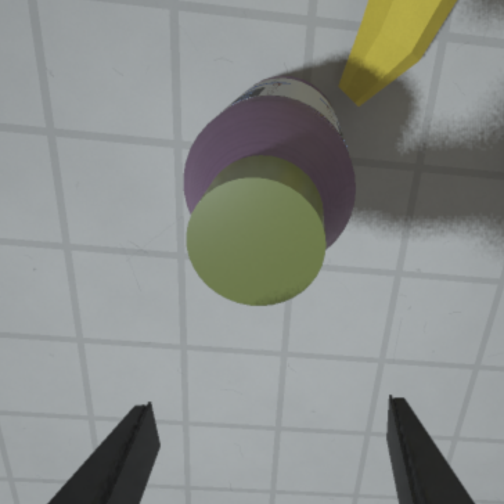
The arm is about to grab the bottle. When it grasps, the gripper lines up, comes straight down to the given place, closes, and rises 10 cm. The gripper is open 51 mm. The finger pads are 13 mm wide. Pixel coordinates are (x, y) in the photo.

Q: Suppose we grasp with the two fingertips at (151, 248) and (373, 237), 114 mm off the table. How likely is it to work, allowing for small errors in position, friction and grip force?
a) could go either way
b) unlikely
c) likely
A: c
